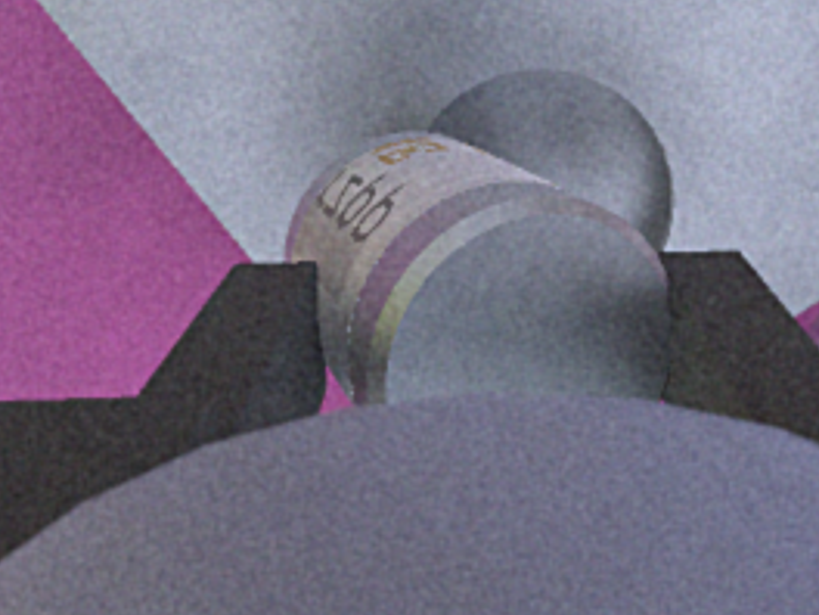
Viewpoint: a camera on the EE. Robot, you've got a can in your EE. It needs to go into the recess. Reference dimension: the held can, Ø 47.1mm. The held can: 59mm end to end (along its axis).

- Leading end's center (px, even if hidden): (407, 255)
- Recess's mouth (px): (539, 207)
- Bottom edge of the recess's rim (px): (538, 334)
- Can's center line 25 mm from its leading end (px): (452, 295)
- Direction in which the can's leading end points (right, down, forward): [-0.39, -0.30, 0.87]

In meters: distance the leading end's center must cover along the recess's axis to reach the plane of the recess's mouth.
Unclear from nearly end-on: roughly 0.0100 to 0.0320 m. A look from the side would settle it.
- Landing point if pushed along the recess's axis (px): (413, 226)

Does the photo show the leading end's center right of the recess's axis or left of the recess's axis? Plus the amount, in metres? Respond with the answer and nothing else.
0.0260 m left

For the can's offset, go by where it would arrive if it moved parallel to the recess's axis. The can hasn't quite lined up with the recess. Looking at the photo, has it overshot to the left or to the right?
It has overshot to the left.

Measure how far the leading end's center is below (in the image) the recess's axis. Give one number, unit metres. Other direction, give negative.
+0.0038

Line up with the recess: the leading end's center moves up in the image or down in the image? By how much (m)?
0.0038 m up

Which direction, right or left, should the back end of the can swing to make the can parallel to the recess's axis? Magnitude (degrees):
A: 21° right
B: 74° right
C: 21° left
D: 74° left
C

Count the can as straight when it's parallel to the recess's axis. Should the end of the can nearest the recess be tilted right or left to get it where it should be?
right

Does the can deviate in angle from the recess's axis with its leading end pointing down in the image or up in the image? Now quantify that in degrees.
0°
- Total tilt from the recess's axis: 21°
